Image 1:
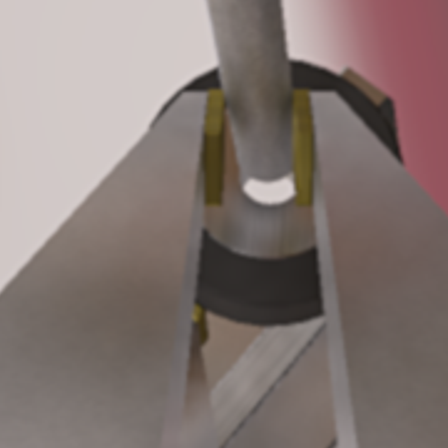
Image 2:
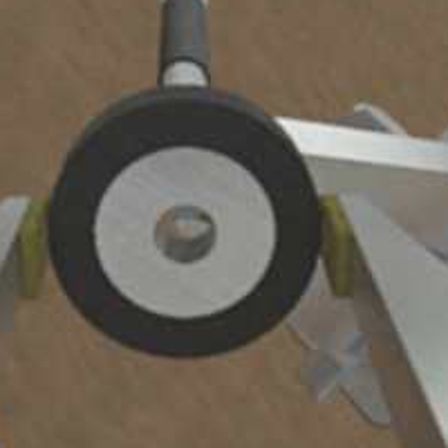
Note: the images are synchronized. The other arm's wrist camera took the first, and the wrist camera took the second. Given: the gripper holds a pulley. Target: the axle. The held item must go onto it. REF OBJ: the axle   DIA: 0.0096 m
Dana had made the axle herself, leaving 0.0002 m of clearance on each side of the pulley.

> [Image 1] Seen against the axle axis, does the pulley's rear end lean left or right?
left
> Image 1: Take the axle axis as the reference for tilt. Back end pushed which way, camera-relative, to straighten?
Toward the camera.
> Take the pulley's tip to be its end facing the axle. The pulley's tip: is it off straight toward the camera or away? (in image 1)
Toward, by 4°.
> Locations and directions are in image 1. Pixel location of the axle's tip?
(268,154)
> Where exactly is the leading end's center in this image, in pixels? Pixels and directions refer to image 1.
(270,174)
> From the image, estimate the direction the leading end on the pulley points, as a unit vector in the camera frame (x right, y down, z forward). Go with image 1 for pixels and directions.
[0.01, -0.45, -0.89]
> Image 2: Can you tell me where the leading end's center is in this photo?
(184,211)
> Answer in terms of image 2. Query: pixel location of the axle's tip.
(184,194)
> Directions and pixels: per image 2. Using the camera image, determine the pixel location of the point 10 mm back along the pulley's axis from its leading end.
(185,231)
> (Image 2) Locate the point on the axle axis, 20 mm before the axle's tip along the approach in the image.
(184,245)
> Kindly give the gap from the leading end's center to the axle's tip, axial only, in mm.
7.1 mm
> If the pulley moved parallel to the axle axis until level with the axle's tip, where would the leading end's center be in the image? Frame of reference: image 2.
(184,193)
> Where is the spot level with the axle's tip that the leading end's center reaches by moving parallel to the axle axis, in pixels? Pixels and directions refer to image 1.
(267,154)
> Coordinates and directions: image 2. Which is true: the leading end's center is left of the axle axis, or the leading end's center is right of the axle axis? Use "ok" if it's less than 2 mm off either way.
ok
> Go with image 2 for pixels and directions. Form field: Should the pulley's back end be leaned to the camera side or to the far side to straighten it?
The back end should be leaned 6° to the far side.
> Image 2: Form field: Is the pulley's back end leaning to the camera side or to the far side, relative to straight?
The back end leans 6° to the camera side.
